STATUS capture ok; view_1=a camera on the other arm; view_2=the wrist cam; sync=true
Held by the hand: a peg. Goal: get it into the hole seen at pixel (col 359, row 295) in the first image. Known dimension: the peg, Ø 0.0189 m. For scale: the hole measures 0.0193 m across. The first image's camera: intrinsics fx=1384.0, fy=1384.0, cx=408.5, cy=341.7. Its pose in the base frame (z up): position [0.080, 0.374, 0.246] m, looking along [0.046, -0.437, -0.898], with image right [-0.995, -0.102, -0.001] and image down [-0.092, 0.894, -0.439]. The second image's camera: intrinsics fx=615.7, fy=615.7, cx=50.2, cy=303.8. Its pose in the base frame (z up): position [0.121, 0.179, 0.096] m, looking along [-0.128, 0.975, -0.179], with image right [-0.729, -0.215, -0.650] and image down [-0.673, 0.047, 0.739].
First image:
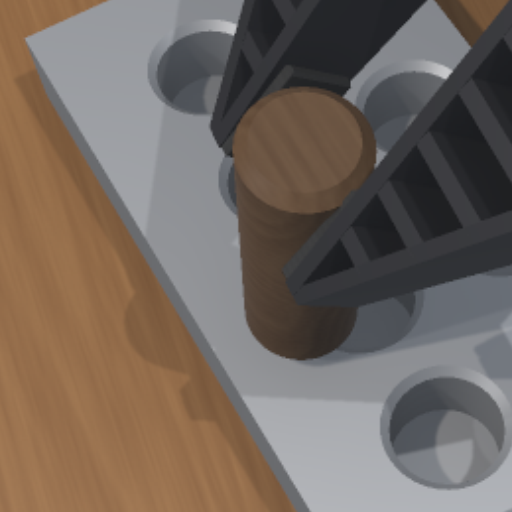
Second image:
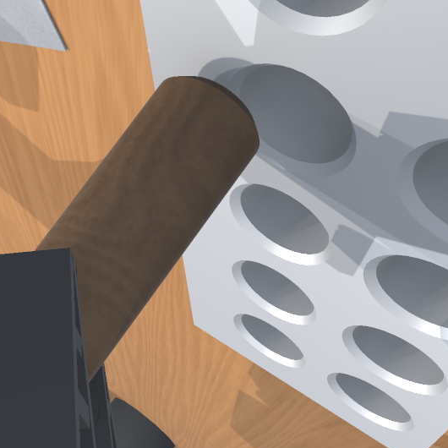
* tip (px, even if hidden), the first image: (301, 311)
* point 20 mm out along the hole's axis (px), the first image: (355, 236)
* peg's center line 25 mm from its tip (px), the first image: (302, 249)
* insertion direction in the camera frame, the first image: [0.00, 0.44, 0.90]
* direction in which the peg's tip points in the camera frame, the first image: [-0.08, 0.36, 0.93]
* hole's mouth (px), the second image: (287, 123)
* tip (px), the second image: (214, 110)
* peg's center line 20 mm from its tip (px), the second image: (142, 207)
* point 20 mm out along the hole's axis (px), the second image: (209, 215)
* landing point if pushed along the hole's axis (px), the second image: (227, 95)
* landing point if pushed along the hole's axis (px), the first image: (302, 321)
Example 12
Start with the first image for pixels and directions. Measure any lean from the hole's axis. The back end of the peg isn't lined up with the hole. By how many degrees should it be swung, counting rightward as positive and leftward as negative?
-4°
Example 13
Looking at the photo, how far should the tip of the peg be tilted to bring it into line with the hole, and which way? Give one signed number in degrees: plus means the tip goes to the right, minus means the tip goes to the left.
4°
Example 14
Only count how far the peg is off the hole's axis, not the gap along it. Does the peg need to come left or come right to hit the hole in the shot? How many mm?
Right, 10.3 mm
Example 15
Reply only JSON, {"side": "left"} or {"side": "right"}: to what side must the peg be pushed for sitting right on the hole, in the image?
{"side": "right"}
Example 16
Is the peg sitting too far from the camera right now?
No
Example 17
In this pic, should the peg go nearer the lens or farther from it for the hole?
Farther
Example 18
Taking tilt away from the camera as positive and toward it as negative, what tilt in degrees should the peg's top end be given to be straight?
+5°
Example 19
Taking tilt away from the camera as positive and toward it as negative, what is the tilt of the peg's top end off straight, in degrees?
-5°
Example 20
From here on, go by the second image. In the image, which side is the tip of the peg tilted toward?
Left
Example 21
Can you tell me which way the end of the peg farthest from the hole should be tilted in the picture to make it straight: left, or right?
Left
